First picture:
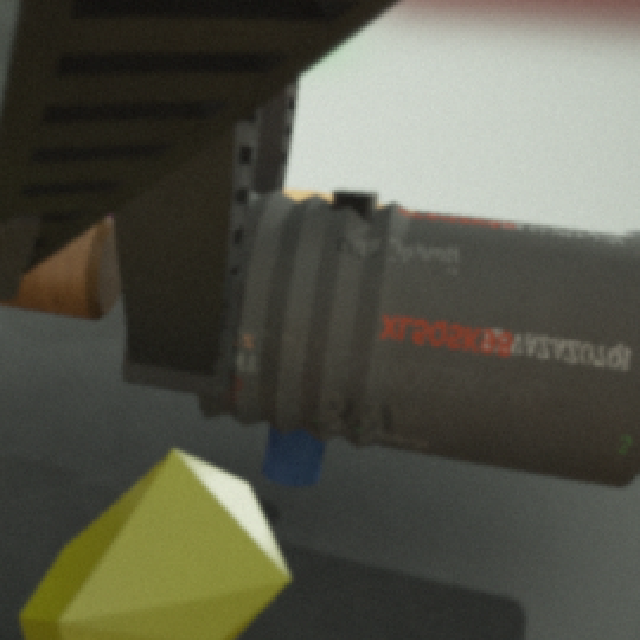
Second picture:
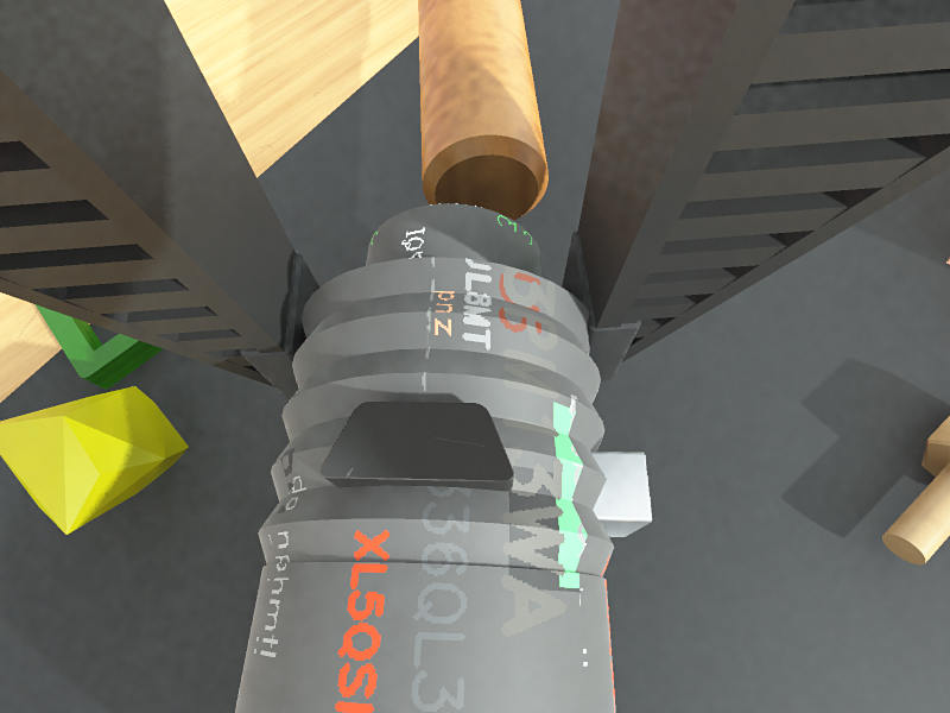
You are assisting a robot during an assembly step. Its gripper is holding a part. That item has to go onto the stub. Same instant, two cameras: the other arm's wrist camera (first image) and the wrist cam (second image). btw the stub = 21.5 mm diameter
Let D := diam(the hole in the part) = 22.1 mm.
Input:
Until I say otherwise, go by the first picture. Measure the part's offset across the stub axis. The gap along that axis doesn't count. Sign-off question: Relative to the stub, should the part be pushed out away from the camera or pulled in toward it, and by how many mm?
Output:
Out away from the camera, 5.5 mm

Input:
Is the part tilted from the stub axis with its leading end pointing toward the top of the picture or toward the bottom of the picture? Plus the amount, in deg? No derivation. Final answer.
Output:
0°

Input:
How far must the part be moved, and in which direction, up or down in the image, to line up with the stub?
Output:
3.2 mm up

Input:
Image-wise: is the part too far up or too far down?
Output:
Too far down

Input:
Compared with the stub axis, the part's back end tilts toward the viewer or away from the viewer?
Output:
Toward

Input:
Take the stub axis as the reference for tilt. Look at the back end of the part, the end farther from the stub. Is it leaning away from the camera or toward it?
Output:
Toward it
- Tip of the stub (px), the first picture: (112,270)
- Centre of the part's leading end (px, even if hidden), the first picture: (157,293)
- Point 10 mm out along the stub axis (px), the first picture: (158,276)
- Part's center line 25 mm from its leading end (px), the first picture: (282,311)
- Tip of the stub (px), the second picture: (486,194)
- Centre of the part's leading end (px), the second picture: (455,262)
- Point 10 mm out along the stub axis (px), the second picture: (490,242)
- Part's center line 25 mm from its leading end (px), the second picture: (446,405)
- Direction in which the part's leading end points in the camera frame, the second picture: [0.03, -0.90, 0.43]
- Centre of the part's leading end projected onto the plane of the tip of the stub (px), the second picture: (451,206)
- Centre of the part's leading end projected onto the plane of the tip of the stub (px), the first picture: (101,285)

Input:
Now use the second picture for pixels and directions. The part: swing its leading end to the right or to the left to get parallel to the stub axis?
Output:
Left

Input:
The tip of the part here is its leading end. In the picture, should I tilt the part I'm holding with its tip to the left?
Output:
Yes
